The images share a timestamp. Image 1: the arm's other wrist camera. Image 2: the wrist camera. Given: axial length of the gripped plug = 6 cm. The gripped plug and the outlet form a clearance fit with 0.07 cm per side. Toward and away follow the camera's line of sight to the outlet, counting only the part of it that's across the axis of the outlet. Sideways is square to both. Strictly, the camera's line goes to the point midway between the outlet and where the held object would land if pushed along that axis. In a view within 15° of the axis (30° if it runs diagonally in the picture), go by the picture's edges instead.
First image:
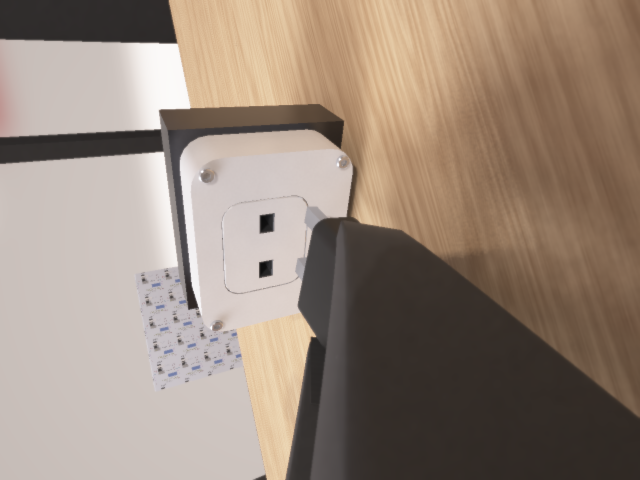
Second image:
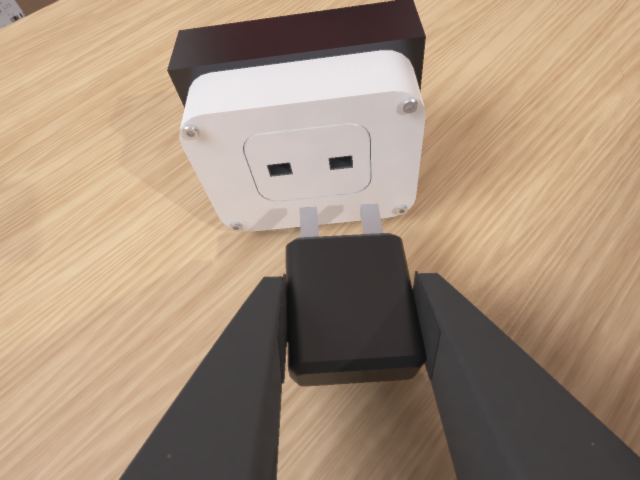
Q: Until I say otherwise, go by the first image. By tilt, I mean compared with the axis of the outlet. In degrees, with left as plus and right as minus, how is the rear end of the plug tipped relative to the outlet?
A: -2°
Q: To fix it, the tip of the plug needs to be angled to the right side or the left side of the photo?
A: It needs to be angled to the right side.
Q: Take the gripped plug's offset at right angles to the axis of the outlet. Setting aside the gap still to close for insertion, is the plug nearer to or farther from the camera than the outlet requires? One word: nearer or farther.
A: nearer
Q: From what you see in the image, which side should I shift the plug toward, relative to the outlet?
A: The left
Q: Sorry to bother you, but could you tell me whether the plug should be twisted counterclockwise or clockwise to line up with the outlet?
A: Counterclockwise
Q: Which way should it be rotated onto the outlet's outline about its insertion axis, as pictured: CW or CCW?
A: CCW
